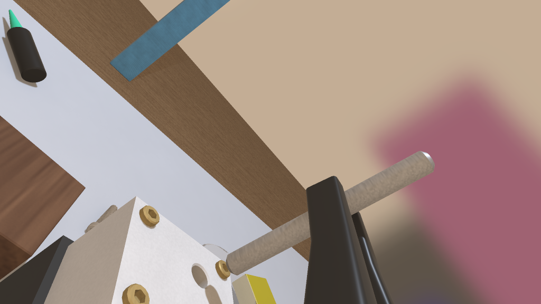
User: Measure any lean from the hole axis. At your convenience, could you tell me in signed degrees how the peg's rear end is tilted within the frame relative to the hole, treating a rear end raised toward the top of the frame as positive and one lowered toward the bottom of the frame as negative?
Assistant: -5°
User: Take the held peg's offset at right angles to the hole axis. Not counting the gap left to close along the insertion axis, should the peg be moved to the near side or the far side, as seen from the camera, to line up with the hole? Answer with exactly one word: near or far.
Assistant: near
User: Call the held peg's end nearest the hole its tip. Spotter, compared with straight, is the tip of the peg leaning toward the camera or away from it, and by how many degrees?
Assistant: Toward the camera, 2°
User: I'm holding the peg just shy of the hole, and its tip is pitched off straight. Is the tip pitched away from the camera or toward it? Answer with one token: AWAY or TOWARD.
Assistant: TOWARD
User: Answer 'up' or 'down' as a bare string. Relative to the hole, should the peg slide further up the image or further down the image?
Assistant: up
